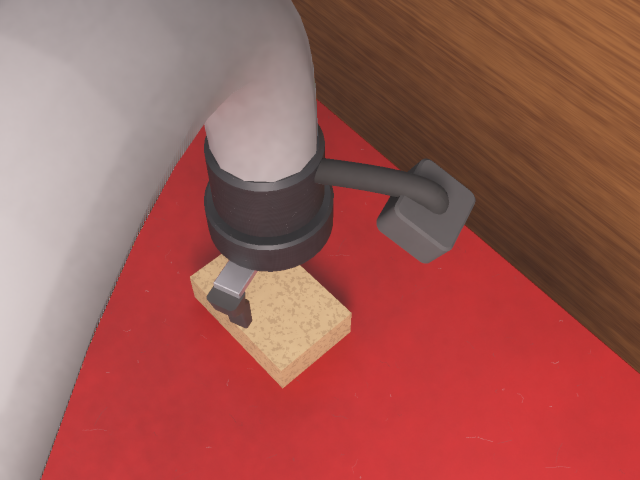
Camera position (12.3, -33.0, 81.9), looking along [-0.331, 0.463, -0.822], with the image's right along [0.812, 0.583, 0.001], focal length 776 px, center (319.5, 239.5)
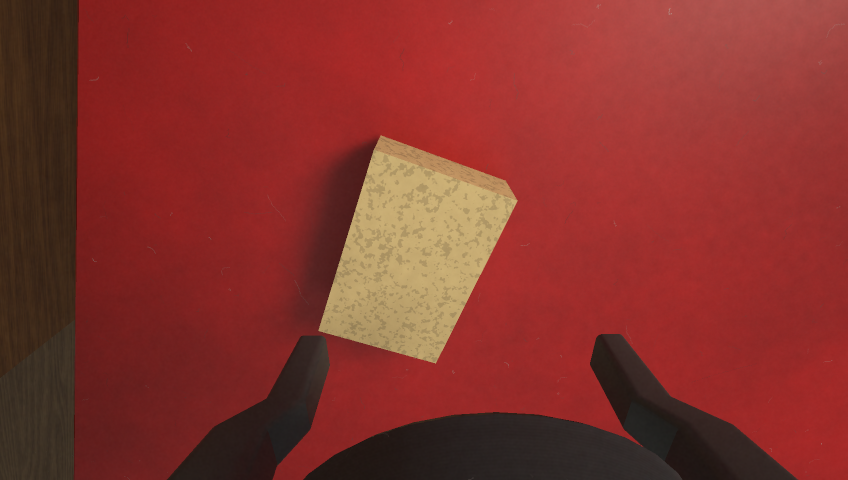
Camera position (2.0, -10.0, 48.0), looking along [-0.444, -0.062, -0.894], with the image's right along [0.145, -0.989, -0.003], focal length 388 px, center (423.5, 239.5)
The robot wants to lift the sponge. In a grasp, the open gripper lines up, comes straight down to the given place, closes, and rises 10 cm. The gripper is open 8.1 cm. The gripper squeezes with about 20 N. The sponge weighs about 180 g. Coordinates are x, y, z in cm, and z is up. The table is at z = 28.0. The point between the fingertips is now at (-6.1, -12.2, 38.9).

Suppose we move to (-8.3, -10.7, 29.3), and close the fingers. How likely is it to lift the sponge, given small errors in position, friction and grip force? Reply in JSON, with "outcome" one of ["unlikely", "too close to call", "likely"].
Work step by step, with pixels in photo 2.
Open fingertips: (336, 254) and (484, 253)
Their height above the table: 1.3 cm
Way in: clear.
The fingers overlap it by 1.7 cm from their tips.
Width at the pads: 7.8 cm
Once gripped, the pads press on it about 20° from head-on.
Weight: about 180 g
Center of mass: (410, 257), 0.1 cm horizontally from the middle of where it's gripped
The pads can hold that.
Answer: {"outcome": "likely"}

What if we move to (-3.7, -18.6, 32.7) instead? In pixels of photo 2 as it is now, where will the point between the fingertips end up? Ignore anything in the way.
(604, 223)

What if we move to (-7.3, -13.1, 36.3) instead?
(470, 327)

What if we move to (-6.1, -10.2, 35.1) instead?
(402, 276)

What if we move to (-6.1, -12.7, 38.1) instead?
(472, 334)

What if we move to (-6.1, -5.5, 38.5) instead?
(241, 315)

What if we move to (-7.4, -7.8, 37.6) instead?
(323, 337)

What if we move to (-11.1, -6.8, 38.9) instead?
(283, 440)

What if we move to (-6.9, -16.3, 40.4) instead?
(598, 420)
